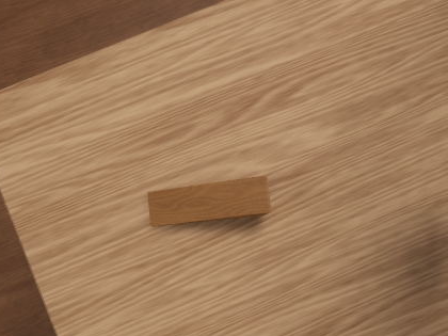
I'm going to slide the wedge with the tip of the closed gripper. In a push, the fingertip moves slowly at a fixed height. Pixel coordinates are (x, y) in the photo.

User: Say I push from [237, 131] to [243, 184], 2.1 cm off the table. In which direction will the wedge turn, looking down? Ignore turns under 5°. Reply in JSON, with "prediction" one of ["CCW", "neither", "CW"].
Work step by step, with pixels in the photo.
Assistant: In the photo, it goes mostly down.
The center of mass is at [222, 201].
The push's line passes right of the center of mass.
Pushing down, right of the center of mass, turns it clockwise.
Answer: {"prediction": "CW"}
